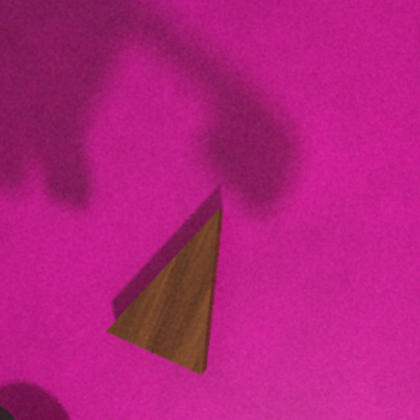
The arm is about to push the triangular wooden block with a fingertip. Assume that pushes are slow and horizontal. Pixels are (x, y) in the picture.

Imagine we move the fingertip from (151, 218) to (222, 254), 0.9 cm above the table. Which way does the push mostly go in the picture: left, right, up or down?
right

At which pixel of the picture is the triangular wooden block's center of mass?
(178, 303)

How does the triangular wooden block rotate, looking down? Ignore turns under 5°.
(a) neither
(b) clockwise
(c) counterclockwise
b
